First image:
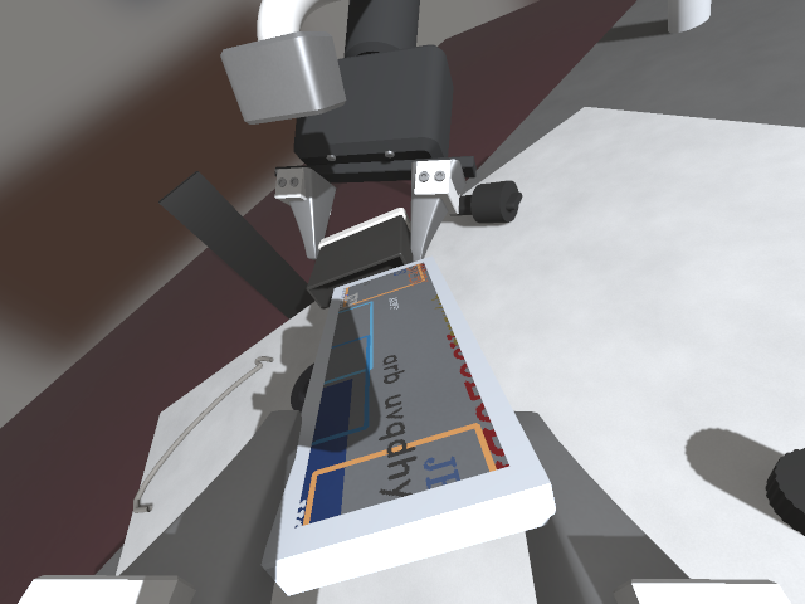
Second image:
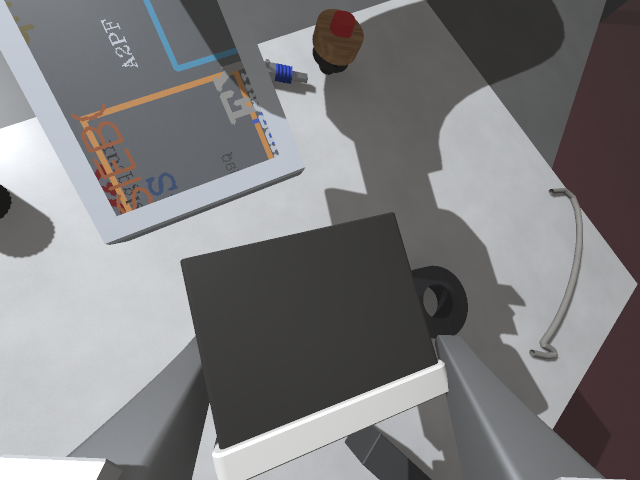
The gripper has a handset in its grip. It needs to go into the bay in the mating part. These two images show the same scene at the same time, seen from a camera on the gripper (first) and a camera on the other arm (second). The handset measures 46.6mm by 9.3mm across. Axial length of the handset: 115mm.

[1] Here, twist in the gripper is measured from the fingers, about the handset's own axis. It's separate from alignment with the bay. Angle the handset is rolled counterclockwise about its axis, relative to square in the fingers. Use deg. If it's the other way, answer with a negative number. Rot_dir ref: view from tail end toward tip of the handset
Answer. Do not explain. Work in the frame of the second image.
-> 18

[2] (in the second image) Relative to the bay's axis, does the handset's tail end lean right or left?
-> left

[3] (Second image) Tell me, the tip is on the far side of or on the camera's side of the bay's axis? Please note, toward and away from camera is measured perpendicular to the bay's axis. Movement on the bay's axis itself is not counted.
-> camera's side

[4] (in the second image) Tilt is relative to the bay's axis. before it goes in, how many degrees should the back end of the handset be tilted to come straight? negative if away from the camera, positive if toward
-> -13°

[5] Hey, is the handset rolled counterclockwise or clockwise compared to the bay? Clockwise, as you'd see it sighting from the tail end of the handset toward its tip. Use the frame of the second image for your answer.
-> clockwise

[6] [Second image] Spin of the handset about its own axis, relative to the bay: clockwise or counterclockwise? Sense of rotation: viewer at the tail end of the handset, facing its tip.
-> clockwise
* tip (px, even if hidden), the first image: (386,280)
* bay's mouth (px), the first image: (359,283)
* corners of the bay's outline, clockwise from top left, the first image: (309,289), (399,256), (410,277), (323,307)
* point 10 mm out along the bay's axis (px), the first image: (356,296)
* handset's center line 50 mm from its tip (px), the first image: (391,336)
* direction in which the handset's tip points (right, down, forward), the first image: [-0.08, -0.42, 0.91]
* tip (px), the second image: (215,206)
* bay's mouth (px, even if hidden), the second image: (293,238)
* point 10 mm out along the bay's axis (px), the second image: (284,202)
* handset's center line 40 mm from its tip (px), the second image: (136,34)
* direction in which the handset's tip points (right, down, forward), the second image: [0.37, 0.92, 0.16]
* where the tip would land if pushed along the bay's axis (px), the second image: (225,251)
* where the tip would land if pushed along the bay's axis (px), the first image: (387,266)
